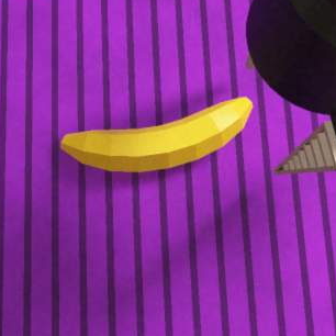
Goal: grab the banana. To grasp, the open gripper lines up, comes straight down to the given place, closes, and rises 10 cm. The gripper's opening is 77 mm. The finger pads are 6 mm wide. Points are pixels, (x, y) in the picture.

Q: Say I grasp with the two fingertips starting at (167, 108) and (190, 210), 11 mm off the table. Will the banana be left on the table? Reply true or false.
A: false
